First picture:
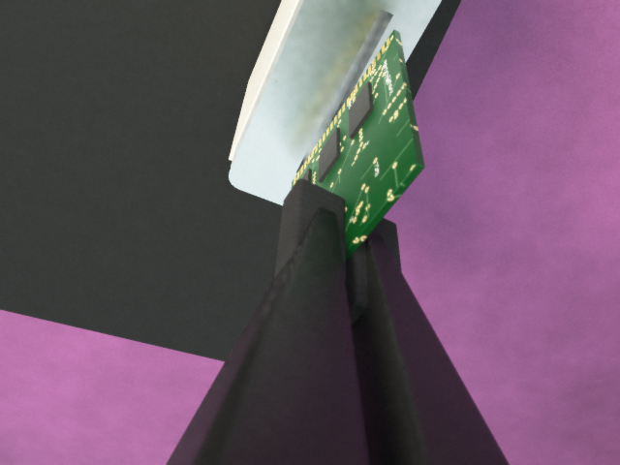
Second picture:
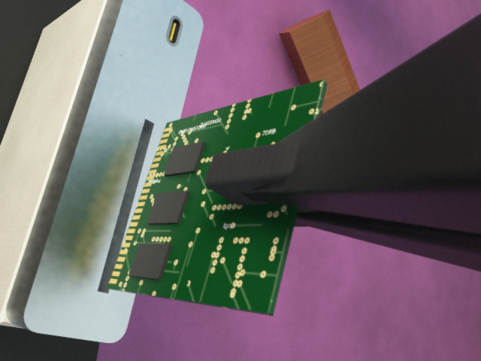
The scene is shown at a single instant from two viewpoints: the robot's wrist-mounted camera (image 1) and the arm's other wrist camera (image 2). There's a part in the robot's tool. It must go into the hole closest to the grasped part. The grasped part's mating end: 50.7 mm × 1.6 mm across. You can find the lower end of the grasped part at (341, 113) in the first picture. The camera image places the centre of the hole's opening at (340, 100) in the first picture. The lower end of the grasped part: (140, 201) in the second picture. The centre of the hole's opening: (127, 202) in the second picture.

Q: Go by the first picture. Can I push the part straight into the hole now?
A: No. Twist the part 6° counterclockwise, as seen from its back end. Then slide it straight in.
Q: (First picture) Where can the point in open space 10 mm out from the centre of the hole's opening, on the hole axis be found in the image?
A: (340, 119)
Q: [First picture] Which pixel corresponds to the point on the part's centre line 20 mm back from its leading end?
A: (341, 154)
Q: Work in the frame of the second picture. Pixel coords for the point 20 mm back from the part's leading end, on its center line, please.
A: (184, 197)
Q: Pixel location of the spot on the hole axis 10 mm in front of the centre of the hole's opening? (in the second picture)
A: (146, 200)
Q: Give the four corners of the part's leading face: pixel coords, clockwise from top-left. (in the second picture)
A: (165, 124), (169, 127), (112, 287), (107, 285)
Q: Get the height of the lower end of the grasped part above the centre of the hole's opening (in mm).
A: 6.6
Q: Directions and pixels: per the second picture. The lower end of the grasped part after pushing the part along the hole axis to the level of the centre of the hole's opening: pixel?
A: (128, 202)
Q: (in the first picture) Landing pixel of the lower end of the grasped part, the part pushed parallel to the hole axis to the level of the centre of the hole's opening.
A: (341, 101)
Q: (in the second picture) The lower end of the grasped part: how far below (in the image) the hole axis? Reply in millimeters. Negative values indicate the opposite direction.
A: 0.1
